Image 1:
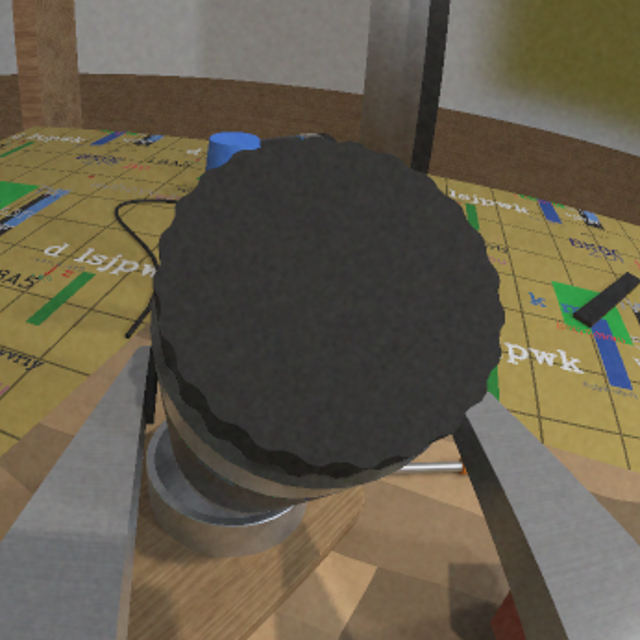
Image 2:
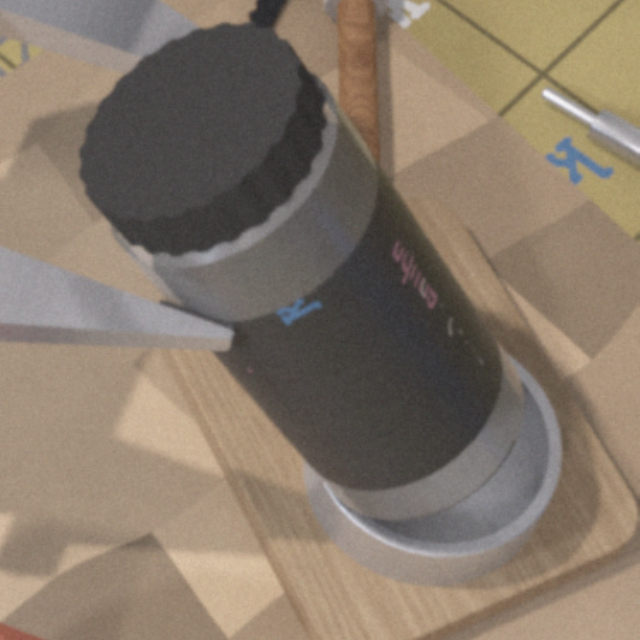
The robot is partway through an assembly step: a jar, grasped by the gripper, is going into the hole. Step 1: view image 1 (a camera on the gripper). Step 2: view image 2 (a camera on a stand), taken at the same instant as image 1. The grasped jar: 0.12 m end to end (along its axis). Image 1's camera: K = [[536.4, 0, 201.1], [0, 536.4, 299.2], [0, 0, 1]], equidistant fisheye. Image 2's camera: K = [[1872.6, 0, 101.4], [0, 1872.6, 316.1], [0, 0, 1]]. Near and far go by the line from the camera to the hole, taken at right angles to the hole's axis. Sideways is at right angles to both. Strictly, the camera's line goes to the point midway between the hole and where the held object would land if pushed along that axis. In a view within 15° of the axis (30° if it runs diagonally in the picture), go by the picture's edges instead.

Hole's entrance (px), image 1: [231, 455]
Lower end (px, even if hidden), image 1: [249, 437]
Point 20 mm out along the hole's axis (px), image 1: [233, 417]
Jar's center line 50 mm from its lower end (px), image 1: [270, 403]
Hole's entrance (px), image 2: [436, 438]
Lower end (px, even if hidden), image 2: [421, 427]
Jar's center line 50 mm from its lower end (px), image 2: [334, 313]
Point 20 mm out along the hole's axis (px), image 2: [449, 404]
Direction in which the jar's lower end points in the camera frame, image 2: [0.50, 0.55, 0.66]
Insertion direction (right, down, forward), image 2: [0.00, 0.47, 0.88]
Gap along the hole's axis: 14.4 mm
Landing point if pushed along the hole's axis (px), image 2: [413, 451]
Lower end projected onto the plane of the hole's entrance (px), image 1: [247, 464]
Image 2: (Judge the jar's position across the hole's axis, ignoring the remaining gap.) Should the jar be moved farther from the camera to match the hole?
Yes
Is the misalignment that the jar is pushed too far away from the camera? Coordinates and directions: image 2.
No
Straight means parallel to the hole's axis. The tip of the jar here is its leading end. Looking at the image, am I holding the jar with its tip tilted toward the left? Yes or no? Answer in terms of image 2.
No
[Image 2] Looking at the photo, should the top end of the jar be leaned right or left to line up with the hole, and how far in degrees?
Right, 32°
